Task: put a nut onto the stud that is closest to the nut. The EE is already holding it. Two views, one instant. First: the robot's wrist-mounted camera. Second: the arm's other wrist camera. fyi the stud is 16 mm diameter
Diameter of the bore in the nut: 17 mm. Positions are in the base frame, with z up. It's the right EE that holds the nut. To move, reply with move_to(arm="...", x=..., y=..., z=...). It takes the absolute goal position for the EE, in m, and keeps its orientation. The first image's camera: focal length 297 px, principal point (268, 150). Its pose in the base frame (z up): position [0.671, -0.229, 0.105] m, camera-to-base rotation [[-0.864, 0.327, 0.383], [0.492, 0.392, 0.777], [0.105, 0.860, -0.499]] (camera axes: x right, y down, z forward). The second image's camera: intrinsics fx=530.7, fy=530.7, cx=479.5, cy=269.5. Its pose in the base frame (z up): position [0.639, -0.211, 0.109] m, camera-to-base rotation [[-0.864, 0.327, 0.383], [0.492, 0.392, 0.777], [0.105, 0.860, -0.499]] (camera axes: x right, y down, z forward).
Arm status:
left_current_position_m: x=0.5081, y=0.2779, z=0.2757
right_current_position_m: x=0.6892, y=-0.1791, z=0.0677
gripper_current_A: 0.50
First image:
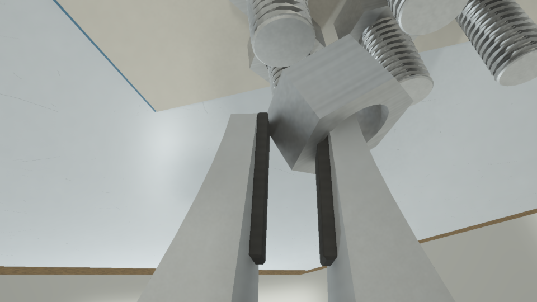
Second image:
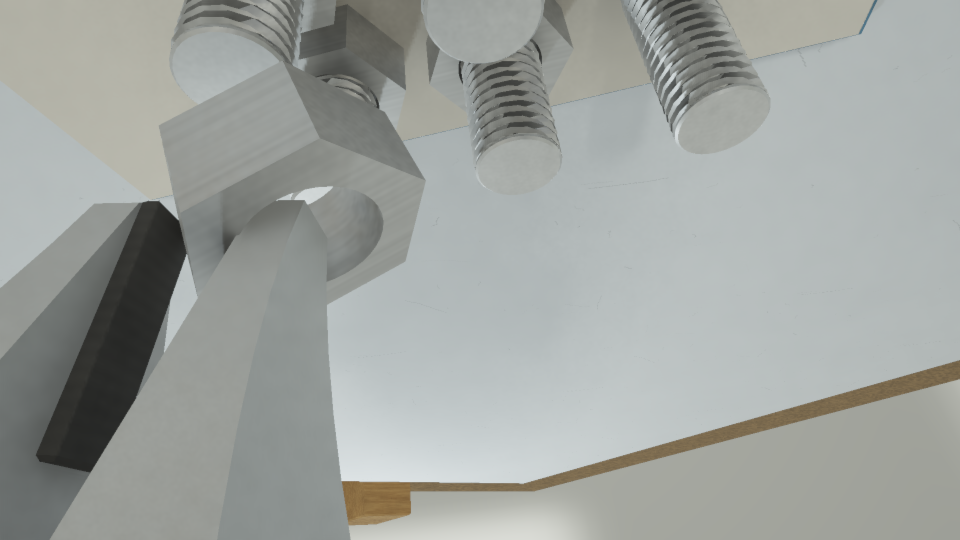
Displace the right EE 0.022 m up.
move_to(arm="right", x=0.6892, y=-0.1791, z=0.0897)

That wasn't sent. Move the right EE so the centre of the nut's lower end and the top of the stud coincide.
move_to(arm="right", x=0.6932, y=-0.1852, z=0.0549)
